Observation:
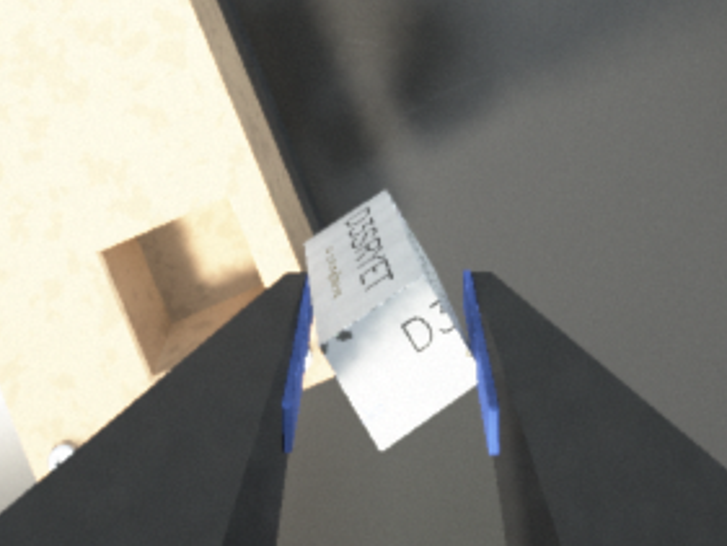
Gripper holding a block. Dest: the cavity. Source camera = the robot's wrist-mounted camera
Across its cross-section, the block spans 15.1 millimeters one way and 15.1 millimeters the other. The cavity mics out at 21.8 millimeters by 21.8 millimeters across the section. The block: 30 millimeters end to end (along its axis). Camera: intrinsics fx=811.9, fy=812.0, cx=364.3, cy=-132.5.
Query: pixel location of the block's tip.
(369, 256)

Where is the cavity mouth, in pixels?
(189, 288)

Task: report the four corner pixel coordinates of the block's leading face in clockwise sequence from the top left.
(304, 243), (385, 189), (433, 269), (353, 324)

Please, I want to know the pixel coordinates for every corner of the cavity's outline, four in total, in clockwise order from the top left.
(99, 252), (227, 197), (279, 323), (151, 379)

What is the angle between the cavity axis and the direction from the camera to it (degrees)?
28 degrees

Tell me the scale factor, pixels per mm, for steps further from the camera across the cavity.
6.4

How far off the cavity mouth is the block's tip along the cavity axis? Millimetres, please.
2 mm

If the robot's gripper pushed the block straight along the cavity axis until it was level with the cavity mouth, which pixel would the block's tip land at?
(369, 251)

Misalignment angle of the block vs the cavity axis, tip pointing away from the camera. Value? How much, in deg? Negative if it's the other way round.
2

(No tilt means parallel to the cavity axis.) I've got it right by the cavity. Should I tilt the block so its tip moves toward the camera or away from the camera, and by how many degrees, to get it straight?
Tip toward the camera, 2°

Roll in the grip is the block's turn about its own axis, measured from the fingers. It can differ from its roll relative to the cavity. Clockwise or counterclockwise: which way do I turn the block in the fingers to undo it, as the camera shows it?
clockwise

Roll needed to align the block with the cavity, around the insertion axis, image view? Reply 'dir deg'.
cw 8

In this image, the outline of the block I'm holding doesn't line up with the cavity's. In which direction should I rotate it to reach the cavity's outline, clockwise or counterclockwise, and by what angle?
Clockwise, 8°.

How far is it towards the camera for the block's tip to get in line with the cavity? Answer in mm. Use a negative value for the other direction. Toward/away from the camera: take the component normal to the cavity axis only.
-9

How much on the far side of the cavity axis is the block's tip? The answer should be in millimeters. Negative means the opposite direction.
-9
